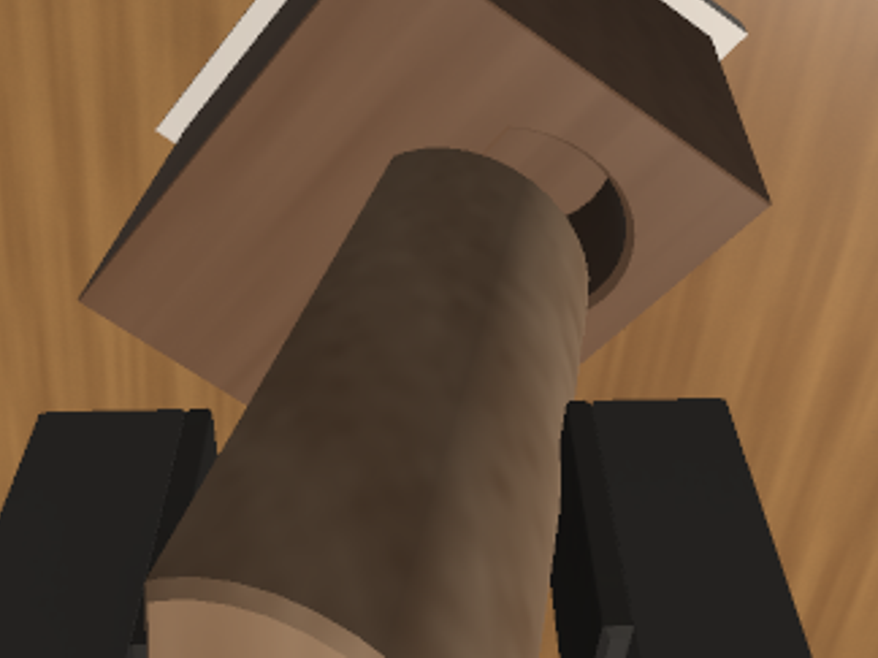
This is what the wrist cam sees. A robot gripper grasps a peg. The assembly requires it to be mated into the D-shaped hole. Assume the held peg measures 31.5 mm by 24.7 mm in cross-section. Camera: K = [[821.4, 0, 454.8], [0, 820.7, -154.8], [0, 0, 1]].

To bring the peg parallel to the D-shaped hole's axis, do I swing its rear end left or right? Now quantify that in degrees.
right, 9.4°
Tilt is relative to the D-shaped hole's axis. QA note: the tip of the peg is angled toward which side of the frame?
Right
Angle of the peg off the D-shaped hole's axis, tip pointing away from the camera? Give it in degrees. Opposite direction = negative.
+6.5
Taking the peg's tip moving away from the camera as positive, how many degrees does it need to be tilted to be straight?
-6.5°
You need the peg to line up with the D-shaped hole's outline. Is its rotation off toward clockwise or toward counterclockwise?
It's off toward counterclockwise.
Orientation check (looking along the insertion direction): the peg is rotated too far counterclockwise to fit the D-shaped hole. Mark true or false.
True
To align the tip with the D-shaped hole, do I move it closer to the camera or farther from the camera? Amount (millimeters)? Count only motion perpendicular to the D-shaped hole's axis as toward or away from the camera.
farther, 5 mm
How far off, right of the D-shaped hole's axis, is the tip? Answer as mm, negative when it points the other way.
-6
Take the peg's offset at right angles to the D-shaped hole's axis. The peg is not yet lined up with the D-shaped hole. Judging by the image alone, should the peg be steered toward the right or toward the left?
Toward the right
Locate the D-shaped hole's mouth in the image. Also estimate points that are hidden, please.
(505, 232)
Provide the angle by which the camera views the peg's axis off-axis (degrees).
40.8°
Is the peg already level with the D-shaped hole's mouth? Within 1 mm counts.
no
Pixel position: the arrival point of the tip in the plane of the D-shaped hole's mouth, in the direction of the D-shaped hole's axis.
(466, 197)
